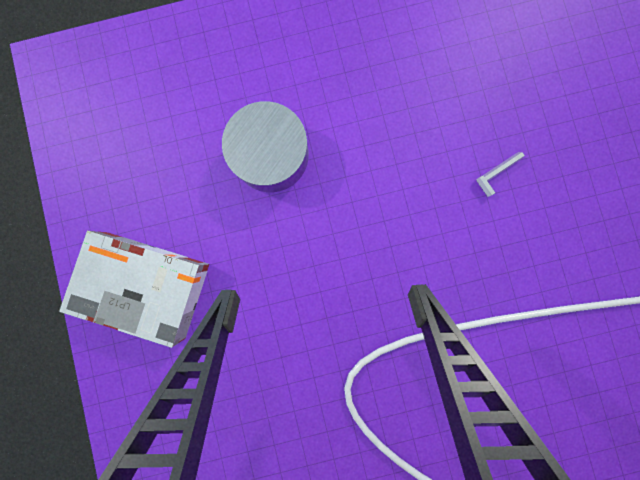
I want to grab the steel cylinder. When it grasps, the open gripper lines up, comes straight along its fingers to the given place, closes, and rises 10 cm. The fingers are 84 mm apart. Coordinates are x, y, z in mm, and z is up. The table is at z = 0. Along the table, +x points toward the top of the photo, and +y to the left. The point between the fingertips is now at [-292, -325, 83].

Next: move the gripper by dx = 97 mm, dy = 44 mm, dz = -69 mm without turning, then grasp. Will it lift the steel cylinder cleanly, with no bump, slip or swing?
Yes
